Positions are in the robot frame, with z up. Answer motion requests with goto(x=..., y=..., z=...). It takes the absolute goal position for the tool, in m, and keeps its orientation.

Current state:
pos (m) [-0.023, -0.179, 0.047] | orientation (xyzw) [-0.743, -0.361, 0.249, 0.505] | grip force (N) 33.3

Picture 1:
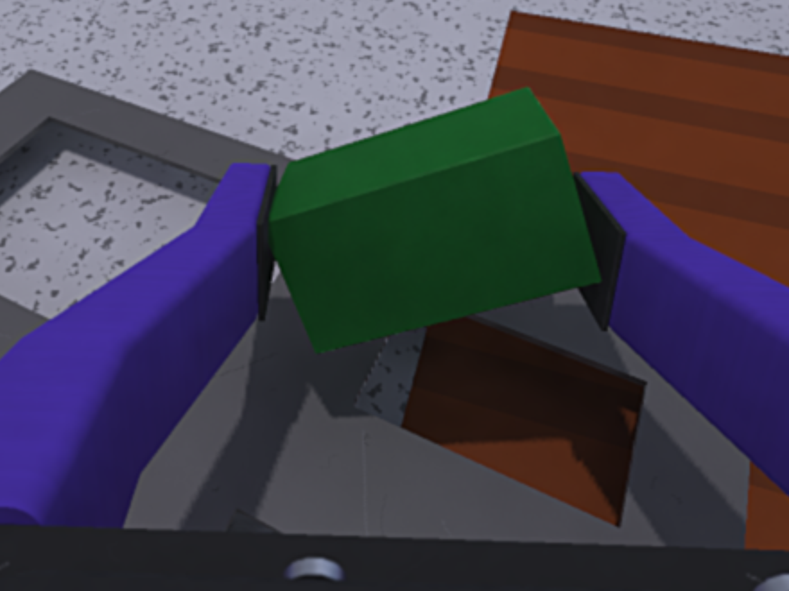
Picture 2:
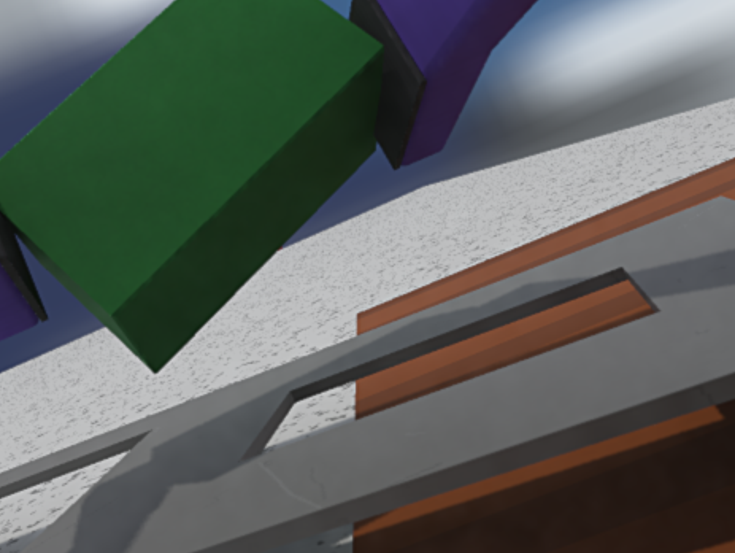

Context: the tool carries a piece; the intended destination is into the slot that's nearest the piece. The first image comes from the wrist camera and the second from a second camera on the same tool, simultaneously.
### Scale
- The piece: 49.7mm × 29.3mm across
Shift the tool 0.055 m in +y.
goto(x=-0.023, y=-0.124, z=0.047)
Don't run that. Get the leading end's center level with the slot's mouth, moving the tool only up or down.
goto(x=-0.023, y=-0.179, z=0.021)
